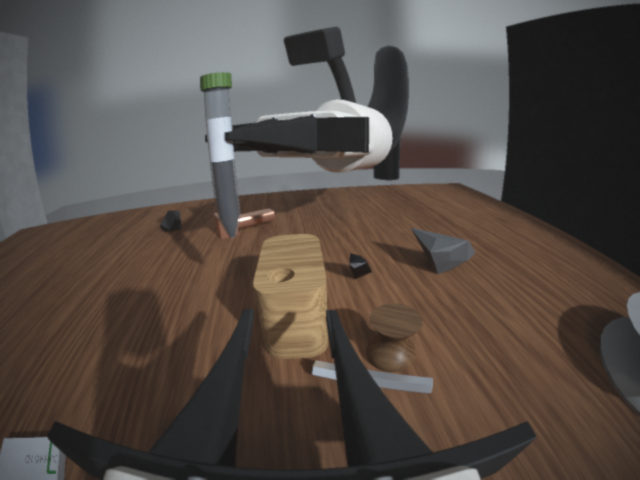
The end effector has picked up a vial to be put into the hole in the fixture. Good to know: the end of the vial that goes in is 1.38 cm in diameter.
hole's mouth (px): (280, 274)
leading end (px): (232, 237)
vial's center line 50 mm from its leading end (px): (221, 153)
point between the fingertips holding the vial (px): (216, 137)
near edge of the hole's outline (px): (282, 281)
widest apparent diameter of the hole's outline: 28 px
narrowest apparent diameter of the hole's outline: 14 px
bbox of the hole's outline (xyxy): [266, 267, 294, 282]
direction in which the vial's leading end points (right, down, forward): [0.04, 0.92, 0.40]
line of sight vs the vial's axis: 69°
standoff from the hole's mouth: 10.7 mm
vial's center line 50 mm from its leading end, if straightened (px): (221, 153)
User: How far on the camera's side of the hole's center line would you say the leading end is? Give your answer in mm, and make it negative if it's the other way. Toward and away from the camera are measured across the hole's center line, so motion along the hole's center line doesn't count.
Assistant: -33.7
